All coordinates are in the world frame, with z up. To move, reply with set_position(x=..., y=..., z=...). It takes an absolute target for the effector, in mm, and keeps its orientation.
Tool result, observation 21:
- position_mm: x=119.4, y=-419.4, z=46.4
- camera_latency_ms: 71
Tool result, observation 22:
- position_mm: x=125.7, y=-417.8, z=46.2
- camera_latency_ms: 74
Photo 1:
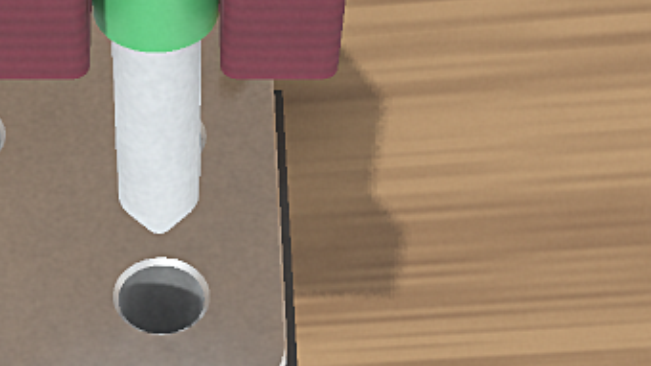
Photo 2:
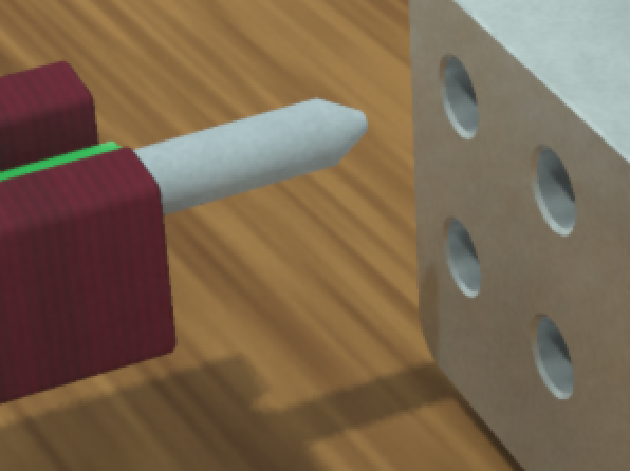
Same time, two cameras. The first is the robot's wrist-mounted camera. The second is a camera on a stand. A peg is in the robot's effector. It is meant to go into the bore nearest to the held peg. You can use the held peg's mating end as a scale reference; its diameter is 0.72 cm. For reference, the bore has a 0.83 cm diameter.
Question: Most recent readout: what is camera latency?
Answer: 74 ms
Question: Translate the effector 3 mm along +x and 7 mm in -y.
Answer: set_position(x=128.7, y=-424.8, z=46.2)
